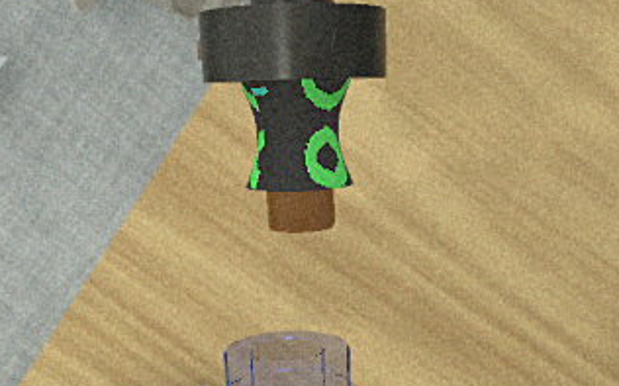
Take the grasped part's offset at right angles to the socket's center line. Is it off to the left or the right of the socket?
right
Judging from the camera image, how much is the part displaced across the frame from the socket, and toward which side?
3.3 mm toward the right
